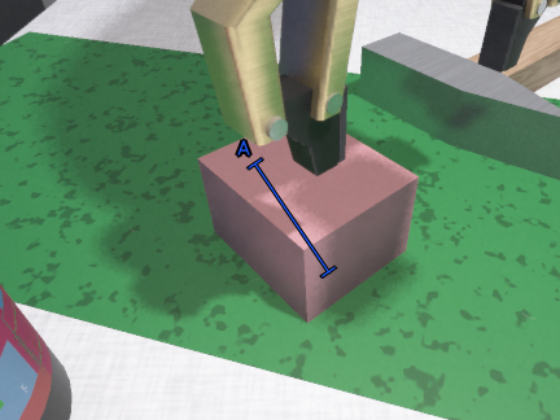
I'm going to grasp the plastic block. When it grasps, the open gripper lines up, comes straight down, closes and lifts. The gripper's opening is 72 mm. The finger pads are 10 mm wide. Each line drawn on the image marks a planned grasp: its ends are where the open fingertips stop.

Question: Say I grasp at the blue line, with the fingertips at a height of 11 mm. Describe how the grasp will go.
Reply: A finger hits the plastic block on the way in.
